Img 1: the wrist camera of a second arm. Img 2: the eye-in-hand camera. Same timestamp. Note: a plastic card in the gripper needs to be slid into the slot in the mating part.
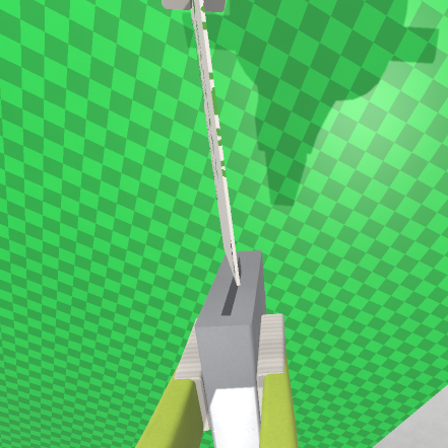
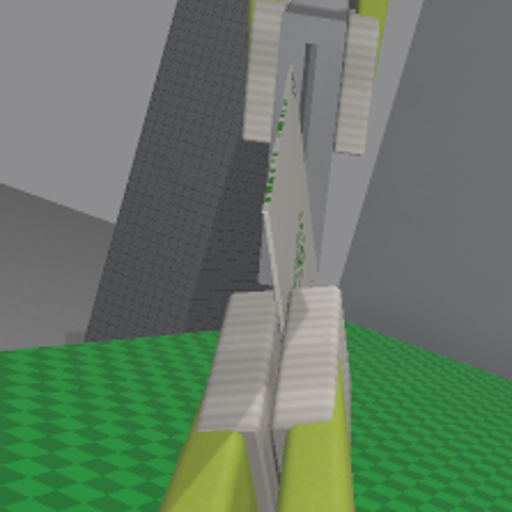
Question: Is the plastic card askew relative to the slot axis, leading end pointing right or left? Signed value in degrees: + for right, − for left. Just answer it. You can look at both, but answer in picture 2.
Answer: -2
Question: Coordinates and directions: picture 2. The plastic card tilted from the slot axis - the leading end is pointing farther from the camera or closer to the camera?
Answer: closer
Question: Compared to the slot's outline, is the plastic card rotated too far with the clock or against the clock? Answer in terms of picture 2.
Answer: against
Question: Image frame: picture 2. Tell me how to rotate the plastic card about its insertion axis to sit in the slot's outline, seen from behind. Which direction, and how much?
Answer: Clockwise, 12 degrees
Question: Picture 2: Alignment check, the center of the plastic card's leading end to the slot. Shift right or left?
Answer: left
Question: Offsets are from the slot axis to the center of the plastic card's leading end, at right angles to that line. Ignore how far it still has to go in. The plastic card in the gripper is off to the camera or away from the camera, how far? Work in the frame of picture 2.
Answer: Away from the camera, 3 mm.
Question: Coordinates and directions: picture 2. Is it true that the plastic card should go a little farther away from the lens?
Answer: No
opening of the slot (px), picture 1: (235, 279)
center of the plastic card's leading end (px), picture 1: (230, 264)
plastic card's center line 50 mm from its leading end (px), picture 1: (208, 101)
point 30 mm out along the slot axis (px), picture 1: (226, 189)
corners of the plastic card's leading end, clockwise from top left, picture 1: (224, 249), (226, 249), (239, 284), (236, 285)
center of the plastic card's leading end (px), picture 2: (304, 177)
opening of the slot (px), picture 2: (300, 159)
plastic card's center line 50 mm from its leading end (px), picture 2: (296, 269)
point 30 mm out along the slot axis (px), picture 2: (291, 196)
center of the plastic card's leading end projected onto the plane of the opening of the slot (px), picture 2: (305, 171)
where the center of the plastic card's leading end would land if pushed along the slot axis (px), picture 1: (232, 277)
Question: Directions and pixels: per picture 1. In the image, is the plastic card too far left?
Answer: Yes
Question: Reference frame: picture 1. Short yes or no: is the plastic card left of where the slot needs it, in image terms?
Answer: Yes
